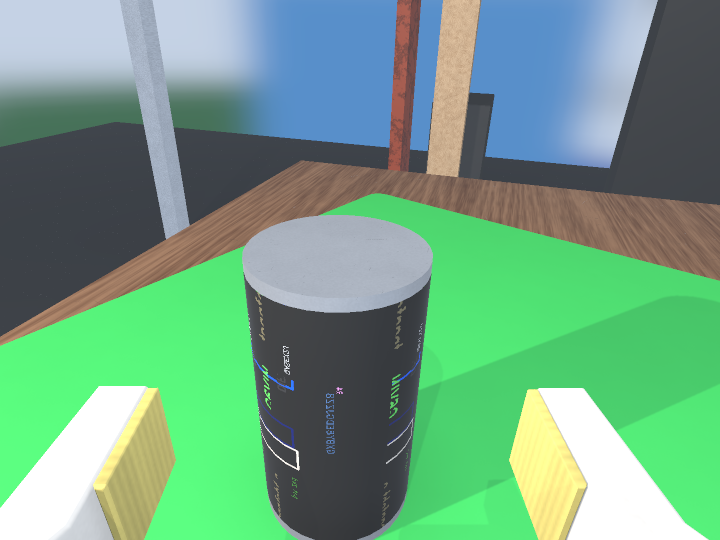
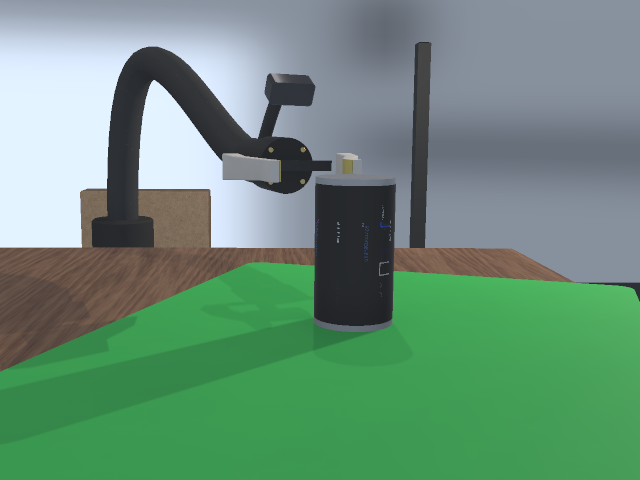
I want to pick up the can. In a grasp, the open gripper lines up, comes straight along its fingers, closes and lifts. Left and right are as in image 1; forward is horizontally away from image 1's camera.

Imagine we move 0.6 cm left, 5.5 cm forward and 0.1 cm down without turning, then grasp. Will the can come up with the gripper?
No

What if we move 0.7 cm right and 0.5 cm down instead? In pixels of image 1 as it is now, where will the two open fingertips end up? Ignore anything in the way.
(205, 441) and (544, 442)

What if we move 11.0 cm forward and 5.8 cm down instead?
(278, 332) and (422, 333)

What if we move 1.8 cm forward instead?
(198, 365) and (492, 367)

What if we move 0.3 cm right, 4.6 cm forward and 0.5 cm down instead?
(241, 314) and (475, 316)

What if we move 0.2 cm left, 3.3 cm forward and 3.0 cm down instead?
(221, 410) and (455, 410)

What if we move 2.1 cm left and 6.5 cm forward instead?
(177, 266) and (390, 268)

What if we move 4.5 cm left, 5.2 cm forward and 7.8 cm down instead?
(136, 465) and (318, 465)
